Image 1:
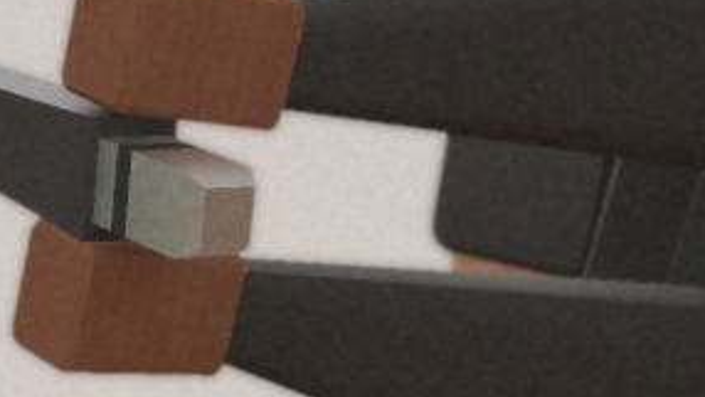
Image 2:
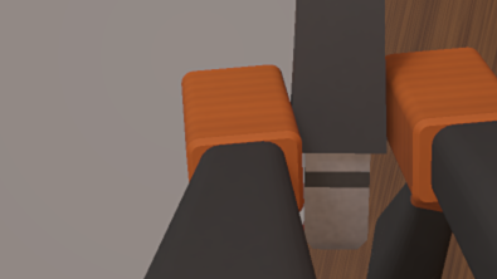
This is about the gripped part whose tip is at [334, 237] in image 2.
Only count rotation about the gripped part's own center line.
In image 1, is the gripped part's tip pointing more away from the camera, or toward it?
toward
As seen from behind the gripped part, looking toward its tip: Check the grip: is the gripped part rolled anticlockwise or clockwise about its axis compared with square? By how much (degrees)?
clockwise, 7°
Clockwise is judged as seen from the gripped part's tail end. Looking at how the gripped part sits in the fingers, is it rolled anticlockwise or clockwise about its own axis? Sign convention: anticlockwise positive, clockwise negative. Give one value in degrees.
-7
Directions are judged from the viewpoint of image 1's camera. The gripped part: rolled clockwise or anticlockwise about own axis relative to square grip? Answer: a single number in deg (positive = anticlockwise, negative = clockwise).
+7
